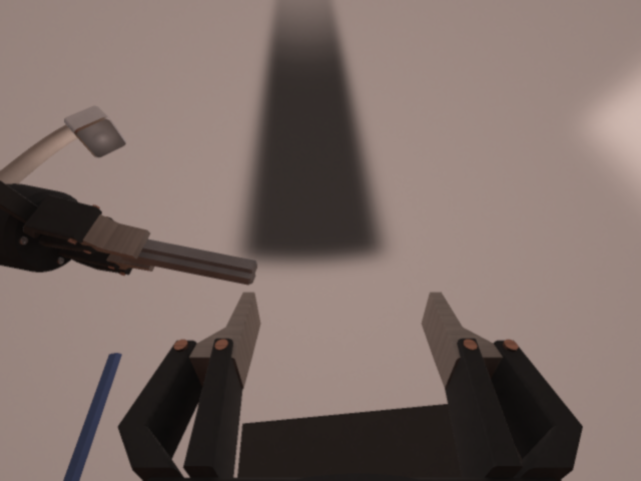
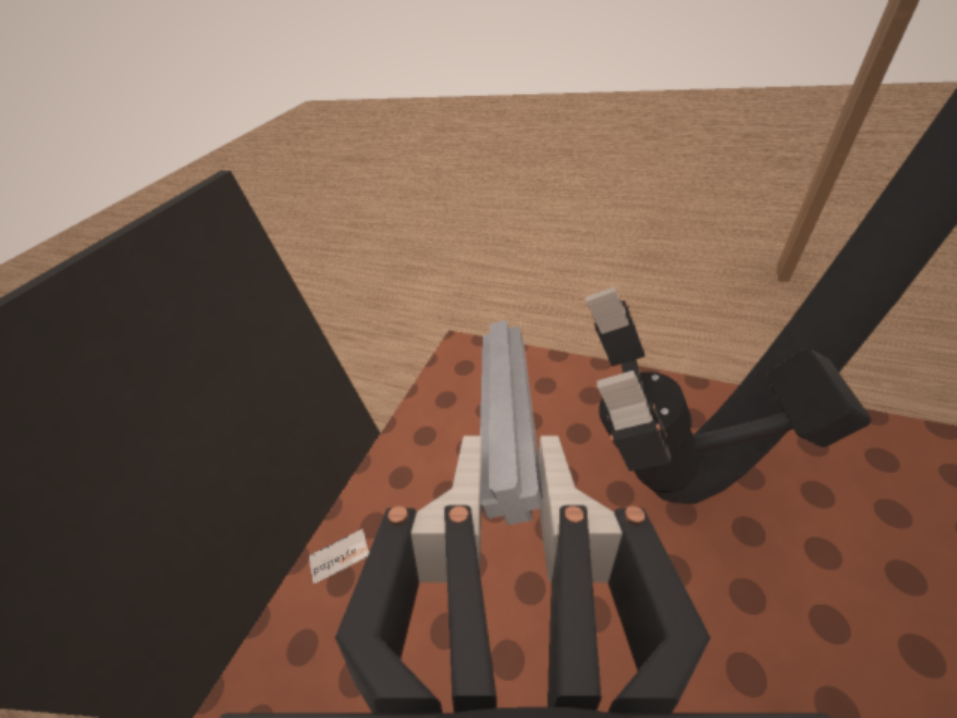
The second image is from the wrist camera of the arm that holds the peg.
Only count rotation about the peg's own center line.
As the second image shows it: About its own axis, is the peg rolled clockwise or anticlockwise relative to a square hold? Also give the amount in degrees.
17 degrees anticlockwise
